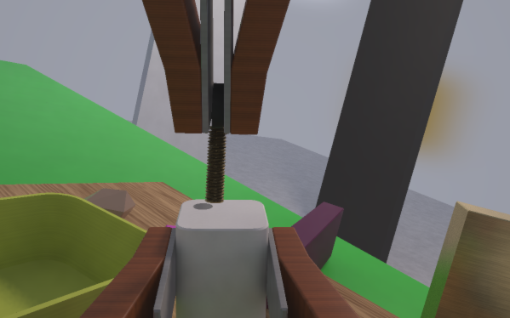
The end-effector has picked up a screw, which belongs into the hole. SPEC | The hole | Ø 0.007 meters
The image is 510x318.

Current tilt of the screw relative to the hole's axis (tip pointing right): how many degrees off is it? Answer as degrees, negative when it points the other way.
-2.0

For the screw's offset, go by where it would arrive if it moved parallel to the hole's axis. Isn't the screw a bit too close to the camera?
Yes

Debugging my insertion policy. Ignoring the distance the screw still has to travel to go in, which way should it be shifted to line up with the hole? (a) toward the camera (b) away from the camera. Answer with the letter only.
b

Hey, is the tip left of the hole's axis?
no

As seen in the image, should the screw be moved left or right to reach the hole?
Left

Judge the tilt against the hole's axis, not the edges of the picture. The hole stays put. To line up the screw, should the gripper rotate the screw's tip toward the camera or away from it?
Rotate the tip 5.8° away from the camera.

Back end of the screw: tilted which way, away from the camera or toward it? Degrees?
Away from the camera, 5.8°

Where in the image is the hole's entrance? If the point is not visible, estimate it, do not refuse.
[202, 206]

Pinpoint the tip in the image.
[214, 201]

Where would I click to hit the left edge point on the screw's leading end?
[204, 201]

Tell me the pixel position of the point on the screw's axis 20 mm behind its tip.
[217, 136]

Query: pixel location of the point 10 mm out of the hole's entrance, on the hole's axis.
[203, 178]

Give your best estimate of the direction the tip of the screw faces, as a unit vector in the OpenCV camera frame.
[-0.05, 1.00, 0.07]

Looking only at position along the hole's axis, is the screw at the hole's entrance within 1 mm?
no

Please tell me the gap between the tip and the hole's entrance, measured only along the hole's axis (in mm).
8

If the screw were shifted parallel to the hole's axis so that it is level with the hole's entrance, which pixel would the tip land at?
[214, 227]
